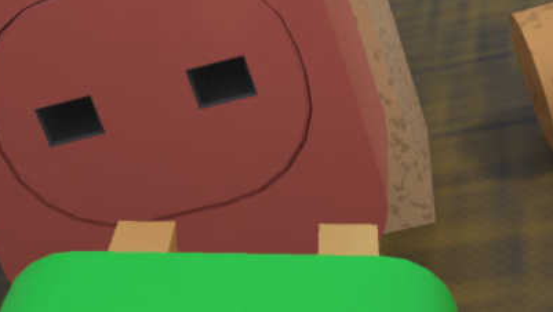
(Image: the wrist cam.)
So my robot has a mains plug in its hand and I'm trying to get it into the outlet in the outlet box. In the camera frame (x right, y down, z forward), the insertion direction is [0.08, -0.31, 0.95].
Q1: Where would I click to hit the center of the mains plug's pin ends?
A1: [247, 236]

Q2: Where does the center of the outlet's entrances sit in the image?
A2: [144, 102]

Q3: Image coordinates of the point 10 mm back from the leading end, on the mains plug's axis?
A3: [240, 291]

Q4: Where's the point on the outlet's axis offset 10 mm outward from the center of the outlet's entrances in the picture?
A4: [128, 138]

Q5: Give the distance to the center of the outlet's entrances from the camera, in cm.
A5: 15.2 cm

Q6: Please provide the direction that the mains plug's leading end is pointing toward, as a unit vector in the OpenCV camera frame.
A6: [0.04, -0.31, 0.95]

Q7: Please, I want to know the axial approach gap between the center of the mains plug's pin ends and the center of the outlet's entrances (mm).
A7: 28.2 mm

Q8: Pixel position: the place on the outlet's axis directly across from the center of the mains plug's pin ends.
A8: [93, 217]

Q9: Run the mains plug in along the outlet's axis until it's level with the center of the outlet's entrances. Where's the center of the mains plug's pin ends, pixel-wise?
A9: [271, 117]

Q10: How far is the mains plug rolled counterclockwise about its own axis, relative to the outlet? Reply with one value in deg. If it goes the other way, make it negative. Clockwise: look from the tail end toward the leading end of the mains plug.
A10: -17

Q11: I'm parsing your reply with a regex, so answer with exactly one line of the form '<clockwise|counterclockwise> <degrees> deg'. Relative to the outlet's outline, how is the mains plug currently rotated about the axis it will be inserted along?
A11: clockwise 17 deg

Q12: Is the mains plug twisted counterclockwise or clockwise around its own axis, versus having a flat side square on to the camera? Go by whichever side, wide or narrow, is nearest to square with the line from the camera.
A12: Counterclockwise
